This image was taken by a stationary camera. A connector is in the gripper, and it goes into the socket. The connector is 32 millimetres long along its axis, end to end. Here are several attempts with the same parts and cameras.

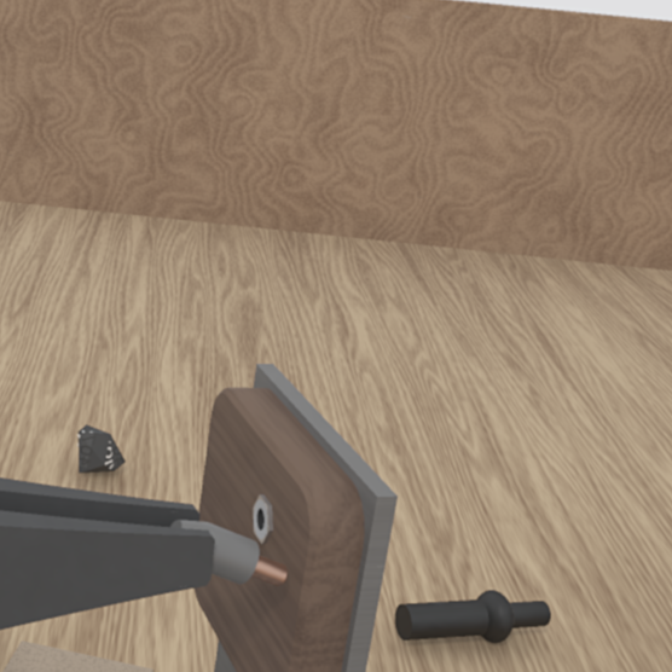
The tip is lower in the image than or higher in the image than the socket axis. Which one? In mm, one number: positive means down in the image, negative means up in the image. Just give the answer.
14.4
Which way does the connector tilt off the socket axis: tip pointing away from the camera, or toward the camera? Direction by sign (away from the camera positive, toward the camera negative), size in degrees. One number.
11
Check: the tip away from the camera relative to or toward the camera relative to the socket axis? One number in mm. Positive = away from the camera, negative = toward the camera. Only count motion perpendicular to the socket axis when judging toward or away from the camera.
-20.1
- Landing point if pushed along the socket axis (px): [291, 576]
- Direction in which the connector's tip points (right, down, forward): [0.87, 0.36, 0.34]

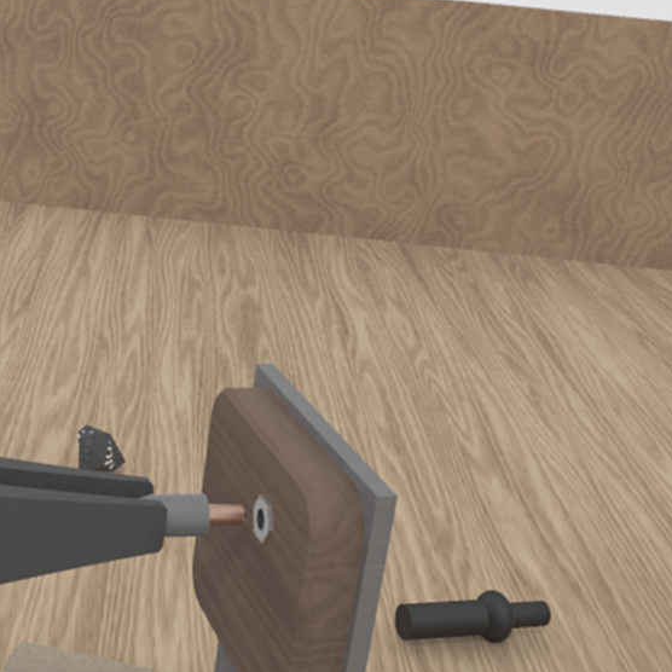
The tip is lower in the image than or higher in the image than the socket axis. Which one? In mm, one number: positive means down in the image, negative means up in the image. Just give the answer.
-1.4
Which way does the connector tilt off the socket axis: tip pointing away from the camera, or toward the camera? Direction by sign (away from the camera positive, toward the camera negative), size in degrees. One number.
0
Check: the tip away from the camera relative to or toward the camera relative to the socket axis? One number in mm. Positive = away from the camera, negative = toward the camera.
2.0
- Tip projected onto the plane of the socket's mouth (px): [258, 514]
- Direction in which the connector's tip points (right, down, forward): [0.97, 0.00, 0.23]

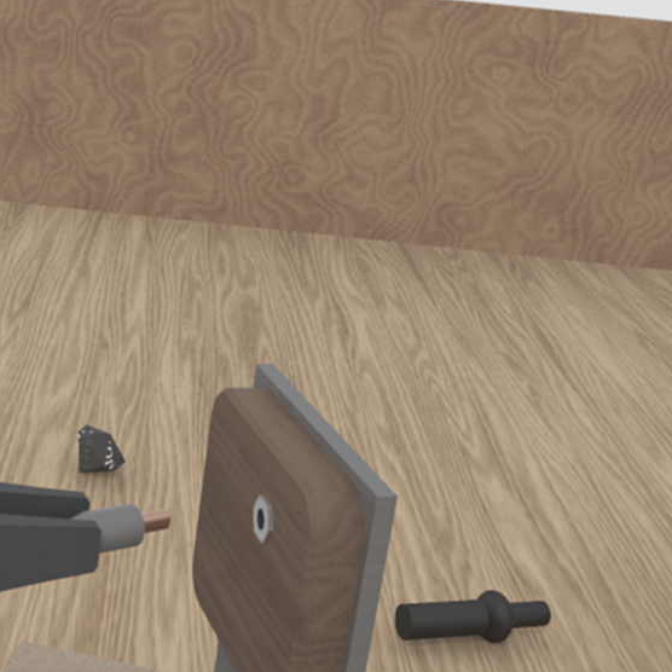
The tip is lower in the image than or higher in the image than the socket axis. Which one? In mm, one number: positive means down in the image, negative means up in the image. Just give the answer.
-0.6
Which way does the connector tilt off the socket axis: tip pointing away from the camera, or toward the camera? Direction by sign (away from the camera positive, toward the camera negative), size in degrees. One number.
20
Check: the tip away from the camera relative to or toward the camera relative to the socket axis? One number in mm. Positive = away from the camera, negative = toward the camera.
7.1
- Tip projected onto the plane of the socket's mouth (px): [251, 517]
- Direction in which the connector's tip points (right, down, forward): [0.82, -0.10, 0.56]

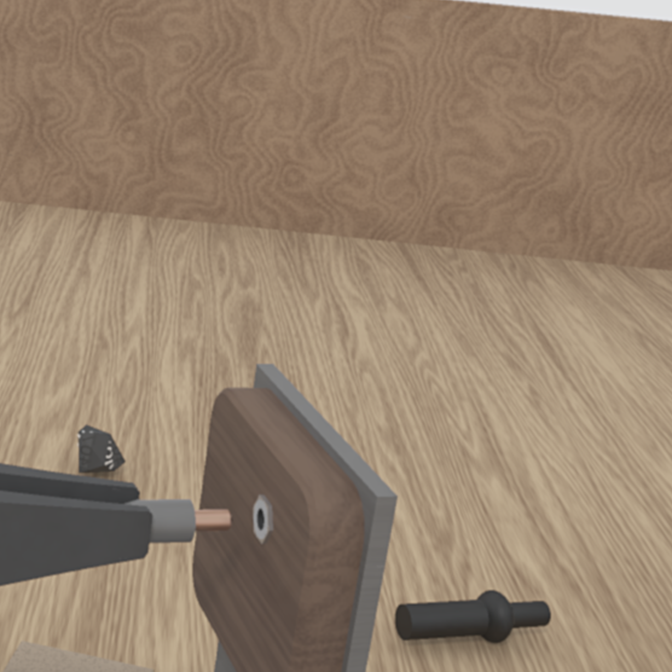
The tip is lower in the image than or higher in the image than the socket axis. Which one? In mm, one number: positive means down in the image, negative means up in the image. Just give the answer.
0.0
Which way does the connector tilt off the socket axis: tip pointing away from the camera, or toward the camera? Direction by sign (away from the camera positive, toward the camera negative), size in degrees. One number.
0
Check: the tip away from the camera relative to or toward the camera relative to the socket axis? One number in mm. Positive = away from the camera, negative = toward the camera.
0.0
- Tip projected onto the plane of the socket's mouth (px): [260, 519]
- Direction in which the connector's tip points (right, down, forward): [0.97, 0.00, 0.23]

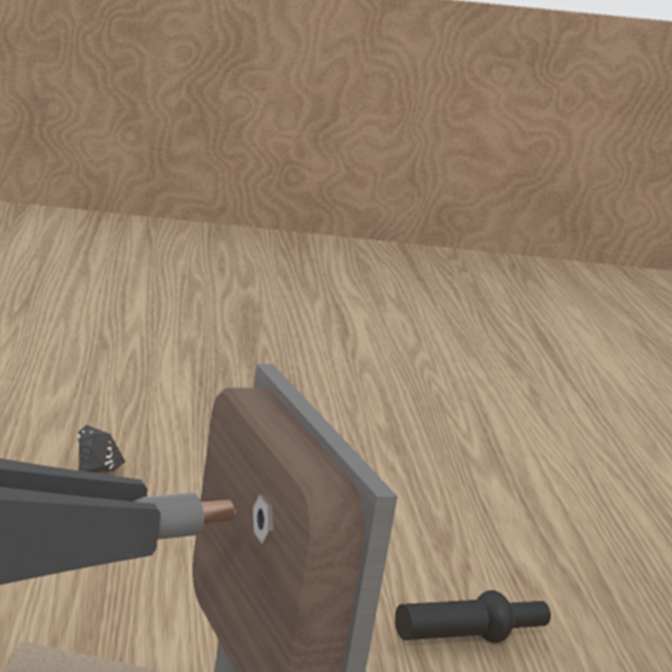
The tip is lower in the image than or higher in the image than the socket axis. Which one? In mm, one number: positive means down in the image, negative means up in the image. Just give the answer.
-2.5
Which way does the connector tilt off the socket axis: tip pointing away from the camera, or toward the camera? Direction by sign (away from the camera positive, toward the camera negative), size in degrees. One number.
8
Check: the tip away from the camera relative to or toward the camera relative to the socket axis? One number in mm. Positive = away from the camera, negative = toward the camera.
1.6
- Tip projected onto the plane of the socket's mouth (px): [258, 509]
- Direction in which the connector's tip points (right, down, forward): [0.92, -0.06, 0.38]
